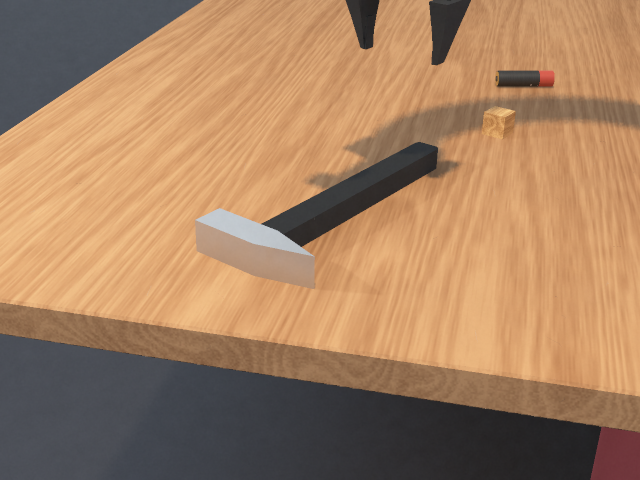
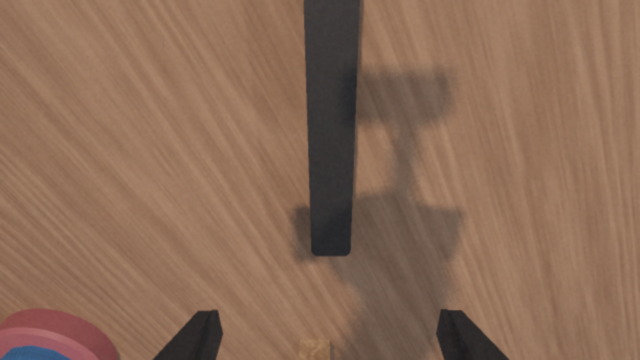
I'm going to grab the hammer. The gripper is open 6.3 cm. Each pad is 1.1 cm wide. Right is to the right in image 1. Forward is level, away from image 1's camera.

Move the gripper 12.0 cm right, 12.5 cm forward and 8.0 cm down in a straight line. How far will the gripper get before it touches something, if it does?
All the way
